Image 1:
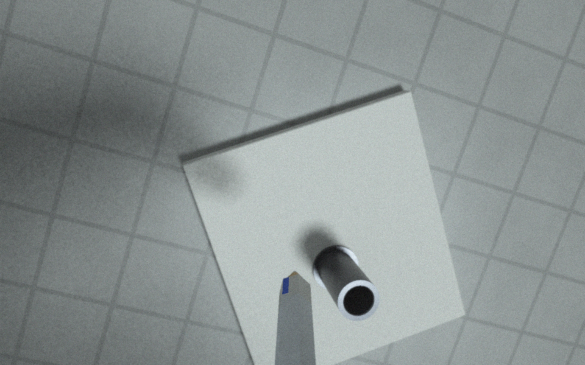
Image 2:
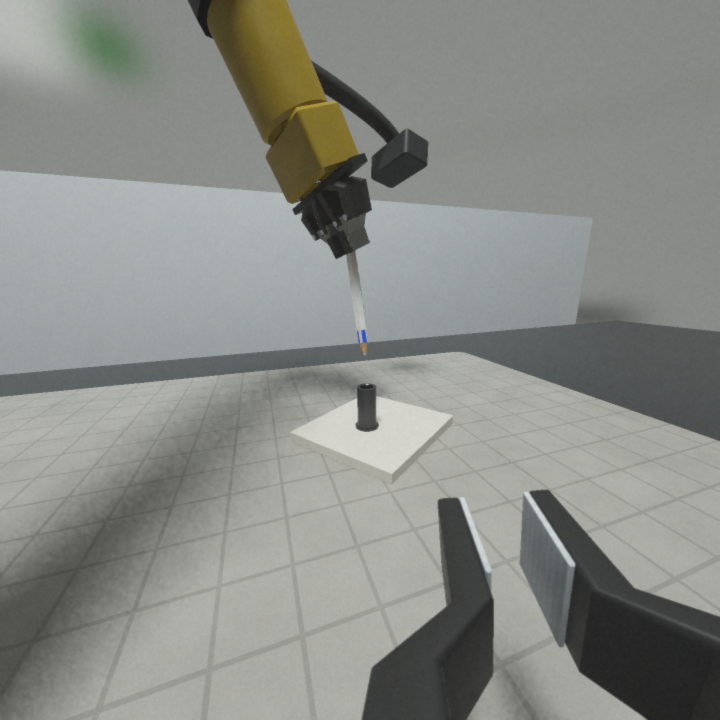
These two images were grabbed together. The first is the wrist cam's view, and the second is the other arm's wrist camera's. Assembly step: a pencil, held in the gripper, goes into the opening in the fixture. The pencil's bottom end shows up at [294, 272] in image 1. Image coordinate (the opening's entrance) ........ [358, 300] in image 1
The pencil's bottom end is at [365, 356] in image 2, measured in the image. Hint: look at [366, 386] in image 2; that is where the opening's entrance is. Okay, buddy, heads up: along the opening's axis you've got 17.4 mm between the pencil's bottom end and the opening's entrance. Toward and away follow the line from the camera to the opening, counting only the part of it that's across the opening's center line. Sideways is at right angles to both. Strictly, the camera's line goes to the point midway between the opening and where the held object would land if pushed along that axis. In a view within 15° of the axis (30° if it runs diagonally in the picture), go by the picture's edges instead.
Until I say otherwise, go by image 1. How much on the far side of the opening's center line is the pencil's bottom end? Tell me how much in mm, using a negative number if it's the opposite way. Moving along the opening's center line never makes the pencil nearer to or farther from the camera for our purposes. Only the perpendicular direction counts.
-31
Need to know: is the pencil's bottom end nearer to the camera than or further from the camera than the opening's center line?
Nearer
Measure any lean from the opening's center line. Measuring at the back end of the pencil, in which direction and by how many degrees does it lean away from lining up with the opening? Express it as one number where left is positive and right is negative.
+9°
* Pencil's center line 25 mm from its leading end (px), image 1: [294, 306]
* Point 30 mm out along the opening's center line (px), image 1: [385, 338]
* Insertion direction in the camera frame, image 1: [-0.17, -0.20, 0.97]
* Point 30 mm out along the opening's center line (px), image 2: [366, 351]
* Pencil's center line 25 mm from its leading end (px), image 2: [361, 329]
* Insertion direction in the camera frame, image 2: [0.01, 0.97, 0.26]
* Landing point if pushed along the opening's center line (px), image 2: [365, 374]
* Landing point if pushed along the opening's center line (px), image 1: [286, 254]
